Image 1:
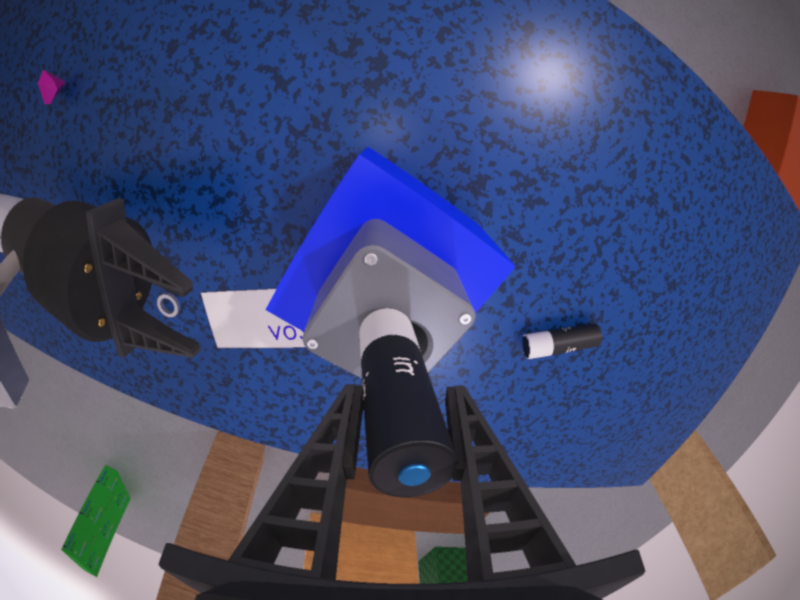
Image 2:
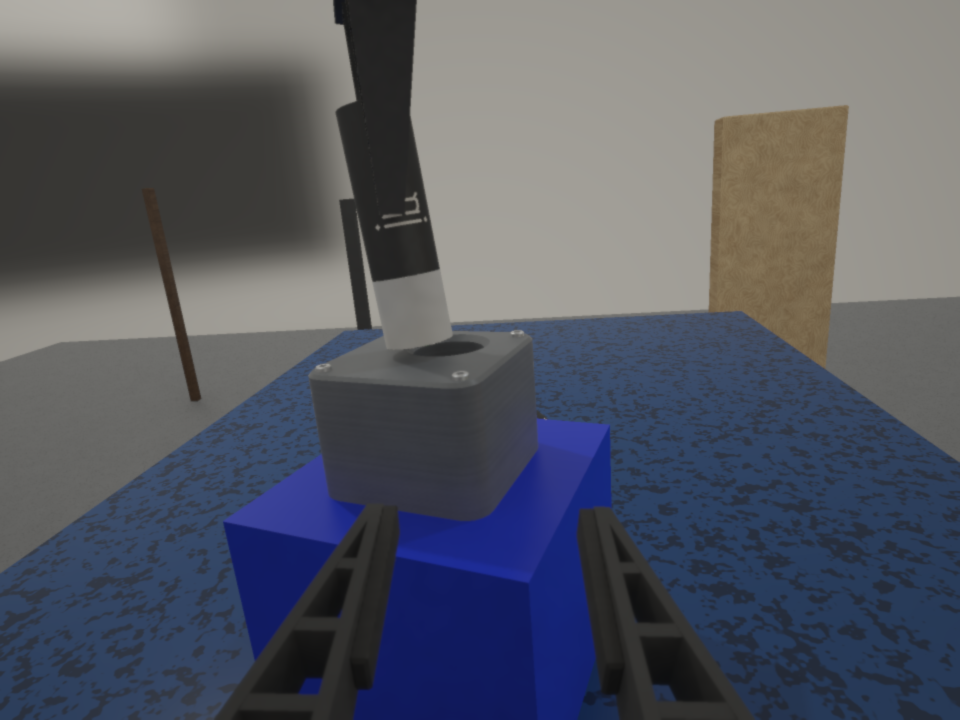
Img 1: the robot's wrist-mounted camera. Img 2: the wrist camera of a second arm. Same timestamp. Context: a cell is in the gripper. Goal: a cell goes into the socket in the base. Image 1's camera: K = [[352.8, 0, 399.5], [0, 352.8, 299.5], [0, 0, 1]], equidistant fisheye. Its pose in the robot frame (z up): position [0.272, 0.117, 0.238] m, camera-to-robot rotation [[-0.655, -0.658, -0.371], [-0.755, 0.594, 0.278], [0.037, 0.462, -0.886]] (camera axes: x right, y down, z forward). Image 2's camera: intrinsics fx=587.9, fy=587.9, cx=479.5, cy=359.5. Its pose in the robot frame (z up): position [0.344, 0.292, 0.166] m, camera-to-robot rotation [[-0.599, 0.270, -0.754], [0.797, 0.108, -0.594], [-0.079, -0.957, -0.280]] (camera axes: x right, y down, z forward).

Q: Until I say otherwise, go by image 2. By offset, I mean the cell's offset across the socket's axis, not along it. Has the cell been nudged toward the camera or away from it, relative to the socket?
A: Toward it
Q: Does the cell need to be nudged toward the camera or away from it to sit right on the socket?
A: Away from it
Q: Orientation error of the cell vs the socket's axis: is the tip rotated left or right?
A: right
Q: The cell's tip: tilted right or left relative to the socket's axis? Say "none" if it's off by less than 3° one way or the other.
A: right
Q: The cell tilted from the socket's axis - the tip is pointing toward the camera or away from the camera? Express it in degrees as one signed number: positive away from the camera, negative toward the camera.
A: -4
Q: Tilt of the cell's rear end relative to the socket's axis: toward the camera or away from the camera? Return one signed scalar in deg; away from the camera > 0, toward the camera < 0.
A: 4
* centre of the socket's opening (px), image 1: (400, 346)
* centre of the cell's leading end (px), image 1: (386, 332)
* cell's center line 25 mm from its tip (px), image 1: (392, 367)
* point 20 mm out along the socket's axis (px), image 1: (403, 377)
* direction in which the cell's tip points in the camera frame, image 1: [-0.12, -0.38, 0.91]
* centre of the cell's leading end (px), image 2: (419, 342)
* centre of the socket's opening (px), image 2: (448, 344)
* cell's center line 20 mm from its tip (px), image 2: (406, 278)
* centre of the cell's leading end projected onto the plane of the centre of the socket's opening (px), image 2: (421, 353)
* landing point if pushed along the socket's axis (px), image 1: (386, 327)
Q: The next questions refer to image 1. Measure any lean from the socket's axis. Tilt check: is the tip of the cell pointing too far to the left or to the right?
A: left
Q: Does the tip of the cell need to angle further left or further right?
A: Further right
